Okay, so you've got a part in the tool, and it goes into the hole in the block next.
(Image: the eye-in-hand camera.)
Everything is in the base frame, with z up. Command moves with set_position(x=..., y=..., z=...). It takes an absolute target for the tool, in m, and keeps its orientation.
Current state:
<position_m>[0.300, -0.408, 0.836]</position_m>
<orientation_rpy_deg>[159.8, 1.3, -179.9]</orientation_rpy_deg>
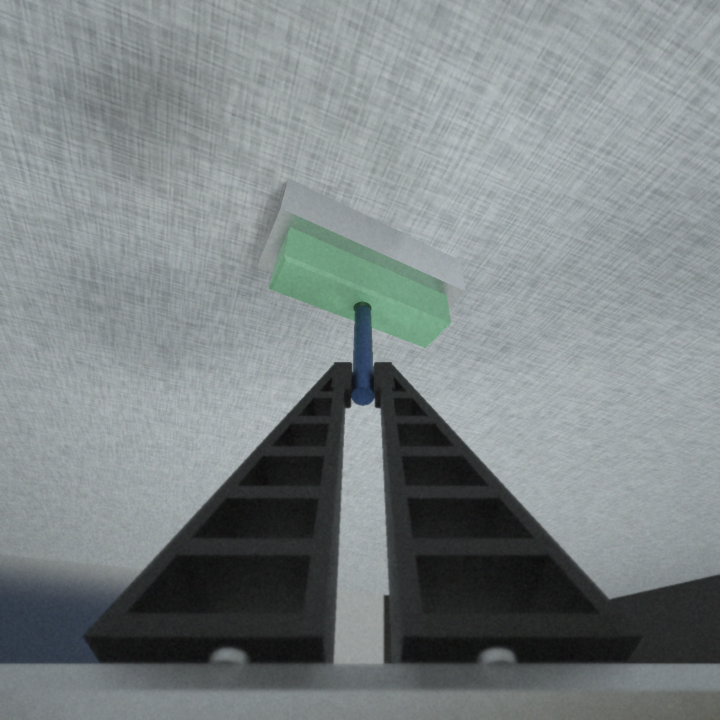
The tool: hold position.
set_position(x=0.300, y=-0.408, z=0.836)
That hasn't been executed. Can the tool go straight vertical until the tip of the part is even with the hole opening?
set_position(x=0.300, y=-0.408, z=0.833)
